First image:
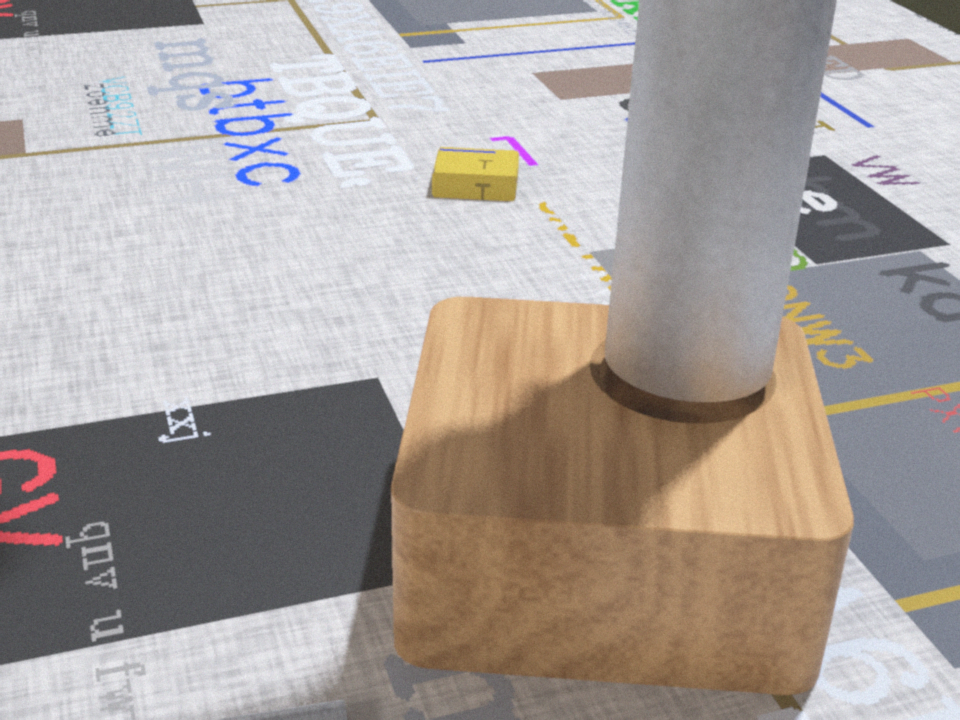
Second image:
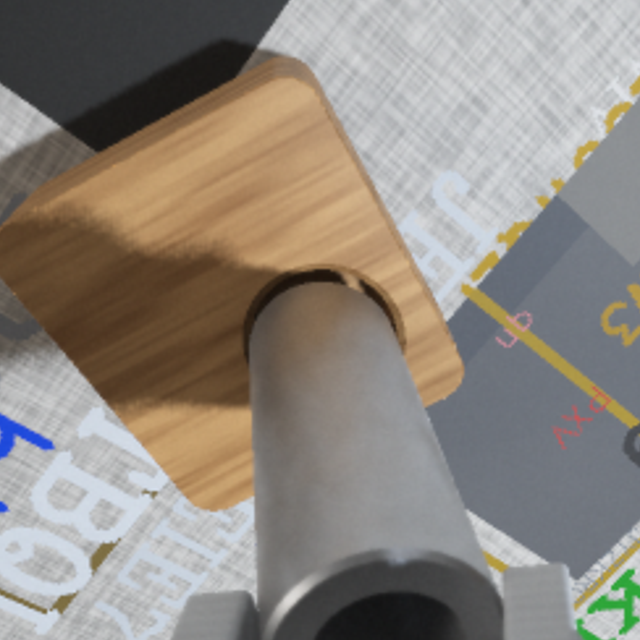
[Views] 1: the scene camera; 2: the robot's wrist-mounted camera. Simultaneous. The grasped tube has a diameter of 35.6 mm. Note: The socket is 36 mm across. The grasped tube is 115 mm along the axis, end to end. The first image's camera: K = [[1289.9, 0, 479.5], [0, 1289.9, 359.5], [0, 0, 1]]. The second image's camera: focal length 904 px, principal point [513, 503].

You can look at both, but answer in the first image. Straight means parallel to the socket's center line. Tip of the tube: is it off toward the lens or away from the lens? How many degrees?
Toward the lens, 3°
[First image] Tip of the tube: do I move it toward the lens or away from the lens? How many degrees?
Away from the lens, 3°
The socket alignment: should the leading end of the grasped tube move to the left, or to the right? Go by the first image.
Left
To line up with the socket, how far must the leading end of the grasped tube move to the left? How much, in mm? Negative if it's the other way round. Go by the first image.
+0.9
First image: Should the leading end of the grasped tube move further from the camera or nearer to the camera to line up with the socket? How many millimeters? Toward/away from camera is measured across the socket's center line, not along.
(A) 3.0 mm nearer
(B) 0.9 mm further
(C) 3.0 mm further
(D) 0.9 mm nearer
B
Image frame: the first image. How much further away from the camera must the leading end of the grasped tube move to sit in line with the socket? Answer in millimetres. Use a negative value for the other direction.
+0.9
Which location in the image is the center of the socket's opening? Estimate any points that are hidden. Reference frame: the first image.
[682, 370]
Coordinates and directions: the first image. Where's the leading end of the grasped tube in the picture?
[688, 358]
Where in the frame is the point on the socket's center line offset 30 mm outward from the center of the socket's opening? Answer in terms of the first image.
[698, 246]
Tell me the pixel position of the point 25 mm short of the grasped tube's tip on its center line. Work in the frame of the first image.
[702, 251]
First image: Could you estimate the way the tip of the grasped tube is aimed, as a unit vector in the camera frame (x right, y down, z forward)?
[-0.04, 0.87, 0.49]
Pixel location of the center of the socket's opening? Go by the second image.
[325, 342]
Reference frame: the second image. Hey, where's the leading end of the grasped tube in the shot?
[324, 352]
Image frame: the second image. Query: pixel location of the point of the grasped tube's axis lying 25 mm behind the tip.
[333, 394]
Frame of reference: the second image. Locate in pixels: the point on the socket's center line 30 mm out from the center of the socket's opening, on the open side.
[330, 393]
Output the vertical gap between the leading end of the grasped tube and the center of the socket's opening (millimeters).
3.7
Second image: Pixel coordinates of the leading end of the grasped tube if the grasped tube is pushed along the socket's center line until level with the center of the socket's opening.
[323, 346]
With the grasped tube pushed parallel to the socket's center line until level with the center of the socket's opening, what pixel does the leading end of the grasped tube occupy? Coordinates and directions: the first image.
[686, 373]
